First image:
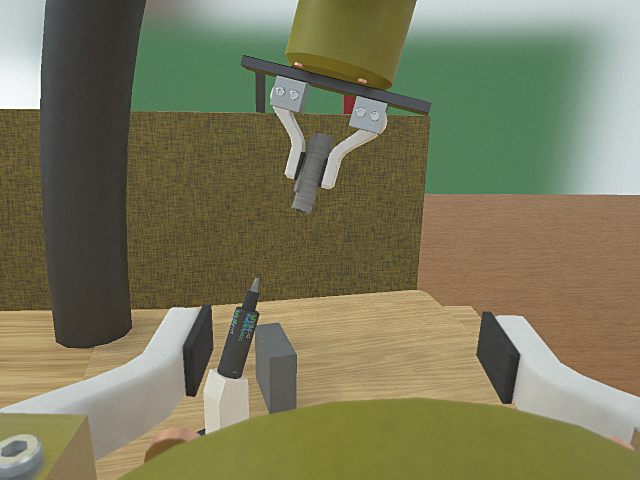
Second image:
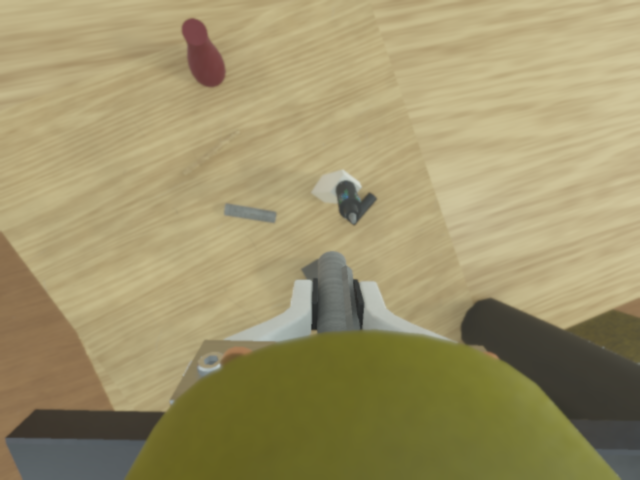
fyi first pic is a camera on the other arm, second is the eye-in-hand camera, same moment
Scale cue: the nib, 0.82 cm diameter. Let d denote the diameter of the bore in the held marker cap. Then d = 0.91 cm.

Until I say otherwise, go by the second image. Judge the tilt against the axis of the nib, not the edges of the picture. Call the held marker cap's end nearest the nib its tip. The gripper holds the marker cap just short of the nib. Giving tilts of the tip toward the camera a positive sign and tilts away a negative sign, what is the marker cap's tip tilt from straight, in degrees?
+7°
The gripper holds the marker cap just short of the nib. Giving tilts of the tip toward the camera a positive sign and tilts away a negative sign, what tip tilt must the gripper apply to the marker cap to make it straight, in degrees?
-7°
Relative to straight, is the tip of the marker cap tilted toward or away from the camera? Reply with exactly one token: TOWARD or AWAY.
TOWARD
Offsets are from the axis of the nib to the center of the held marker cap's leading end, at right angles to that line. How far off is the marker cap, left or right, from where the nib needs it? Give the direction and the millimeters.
12.8 mm left
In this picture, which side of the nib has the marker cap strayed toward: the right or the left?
It has strayed toward the left.
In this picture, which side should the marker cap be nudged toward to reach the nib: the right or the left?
It should be nudged toward the right.
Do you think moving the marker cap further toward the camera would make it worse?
Yes
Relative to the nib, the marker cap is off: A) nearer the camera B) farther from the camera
A
